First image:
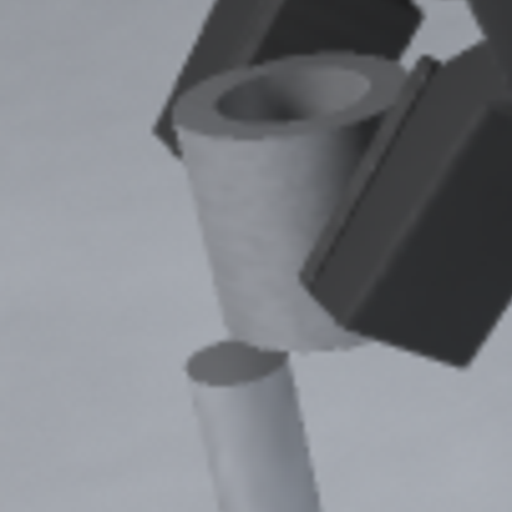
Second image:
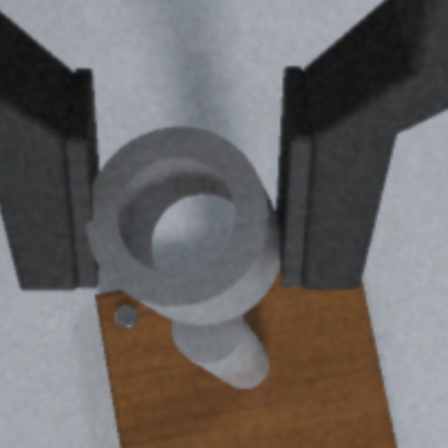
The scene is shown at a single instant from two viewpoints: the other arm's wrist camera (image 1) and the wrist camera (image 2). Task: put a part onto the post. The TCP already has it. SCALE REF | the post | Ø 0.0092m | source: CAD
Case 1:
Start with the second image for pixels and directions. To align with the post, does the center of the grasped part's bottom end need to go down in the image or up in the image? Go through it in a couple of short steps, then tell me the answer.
Leading end at x=202, y=245, post at x=207, y=328
Gap along the axis ≈ 2.3 mm
Pushed straight on, it lands at x=204, y=248
Its miss has a component of 80.1 px up in the image
Scale that way ≈ 7.61 px/mm
Offset = 80.1 / 7.61 = 10.5 mm
Final answer: Down
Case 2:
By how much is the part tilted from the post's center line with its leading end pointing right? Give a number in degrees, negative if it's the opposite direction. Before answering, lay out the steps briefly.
Leading end at x=202, y=245
20 mm back along its center line: x=176, y=216
If it were straight, that would be at x=184, y=216
The difference has a component of 7.8 px left
At about 8.8 px/mm, that's 7.8 / 8.8 = 0.9 mm
Its back end leans asin(0.9 / 20) = 3° that way, so its leading end points right
Final answer: 3
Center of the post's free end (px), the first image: x=236, y=361
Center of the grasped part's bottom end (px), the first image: x=338, y=302
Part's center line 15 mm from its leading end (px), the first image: x=305, y=153
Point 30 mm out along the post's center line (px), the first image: x=165, y=53
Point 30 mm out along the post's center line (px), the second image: x=178, y=300
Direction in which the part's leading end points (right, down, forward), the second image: [0.18, 0.16, 0.97]
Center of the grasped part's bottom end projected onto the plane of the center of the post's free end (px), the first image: x=342, y=324
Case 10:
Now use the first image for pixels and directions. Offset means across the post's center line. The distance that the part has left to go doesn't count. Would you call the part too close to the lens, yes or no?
No
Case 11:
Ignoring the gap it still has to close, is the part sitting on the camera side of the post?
No
